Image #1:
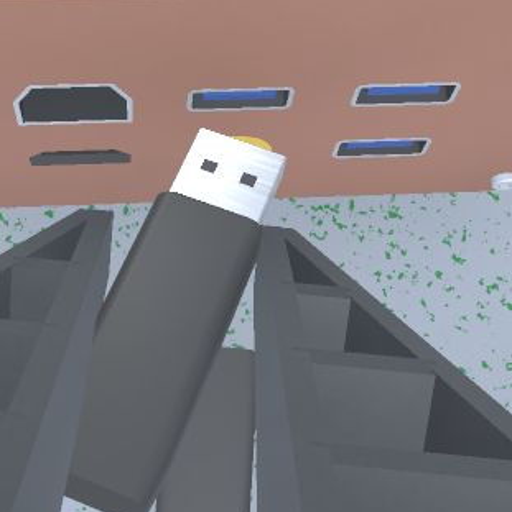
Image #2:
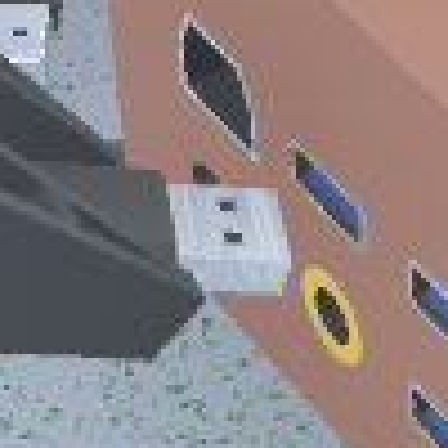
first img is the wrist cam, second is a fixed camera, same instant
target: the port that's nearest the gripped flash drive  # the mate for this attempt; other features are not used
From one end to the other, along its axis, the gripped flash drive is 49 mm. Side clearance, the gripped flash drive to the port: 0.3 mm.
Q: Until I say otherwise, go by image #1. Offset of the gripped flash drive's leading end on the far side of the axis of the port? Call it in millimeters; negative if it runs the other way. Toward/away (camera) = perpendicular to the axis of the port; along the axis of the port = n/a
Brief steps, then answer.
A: Image #1: tip at (241, 151), port at (240, 99)
Image #2: tip at (280, 242), port at (327, 195)
Let g be the gap along the axis, d the offset away from image #1's camera, and s the offset to the right in image #1
s ≈ -0.3 mm
In image #1 it looks 6.8 mm out along the axis: 0.9 g + 0.44 d = 6.8
In image #2 it looks 2.3 mm across the axis (down is positive): 0.76 d + 0.65 s = 2.3
Solving: g = 6.0 mm, d = 3.3 mm
So: 3.3
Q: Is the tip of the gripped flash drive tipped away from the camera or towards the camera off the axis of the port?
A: away
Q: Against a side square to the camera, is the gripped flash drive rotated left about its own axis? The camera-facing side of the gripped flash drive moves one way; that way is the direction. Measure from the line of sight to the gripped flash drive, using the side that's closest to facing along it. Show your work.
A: Across its tip, its midline runs from (199, 136) to (285, 166)
Square to the camera, that would run from (200, 132) to (283, 170)
So it's rolled about 9° left
So: yes
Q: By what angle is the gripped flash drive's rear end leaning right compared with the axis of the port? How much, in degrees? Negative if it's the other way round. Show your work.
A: Tip at (241, 151)
30 mm back along its center line: (156, 339)
If it were straight, that would be at (258, 380)
The difference has a component of 97.4 px left
At about 8.51 px/mm, that's 97.4 / 8.51 = 11.4 mm
Its rear end leans asin(11.4 / 30) = 22° that way, so its tip points right
So: -22
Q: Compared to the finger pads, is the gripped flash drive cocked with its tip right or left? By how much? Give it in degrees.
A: right, 17 degrees
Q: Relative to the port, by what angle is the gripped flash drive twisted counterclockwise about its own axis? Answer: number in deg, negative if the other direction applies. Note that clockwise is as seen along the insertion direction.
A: 0
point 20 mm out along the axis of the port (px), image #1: (251, 244)
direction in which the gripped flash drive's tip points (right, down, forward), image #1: [0.36, -0.70, 0.62]
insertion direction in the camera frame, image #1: [-0.04, -0.90, 0.44]
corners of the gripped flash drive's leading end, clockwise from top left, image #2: (276, 188), (293, 262), (284, 296), (268, 222)
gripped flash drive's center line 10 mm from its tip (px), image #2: (184, 236)
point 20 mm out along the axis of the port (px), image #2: (160, 272)
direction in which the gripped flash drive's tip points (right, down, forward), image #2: [0.95, 0.03, 0.31]
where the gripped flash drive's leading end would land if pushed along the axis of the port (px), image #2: (328, 219)
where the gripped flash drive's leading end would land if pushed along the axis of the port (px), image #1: (238, 110)
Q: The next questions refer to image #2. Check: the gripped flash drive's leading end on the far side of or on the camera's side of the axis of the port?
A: far side
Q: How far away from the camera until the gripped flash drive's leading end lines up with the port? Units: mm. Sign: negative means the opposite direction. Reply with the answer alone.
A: -2.4
